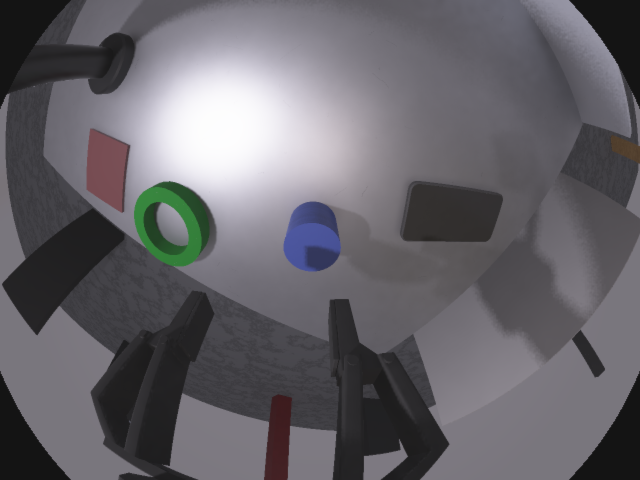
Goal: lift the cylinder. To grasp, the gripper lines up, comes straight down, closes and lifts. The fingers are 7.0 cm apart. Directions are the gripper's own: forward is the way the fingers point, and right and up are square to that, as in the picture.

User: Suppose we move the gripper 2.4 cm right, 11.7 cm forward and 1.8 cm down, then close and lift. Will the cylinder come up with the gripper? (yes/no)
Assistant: yes

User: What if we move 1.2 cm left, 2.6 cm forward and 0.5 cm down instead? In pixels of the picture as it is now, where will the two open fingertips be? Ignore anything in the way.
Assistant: [210, 280] and [308, 286]

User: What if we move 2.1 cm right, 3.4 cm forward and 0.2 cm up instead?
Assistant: [255, 268] and [358, 270]
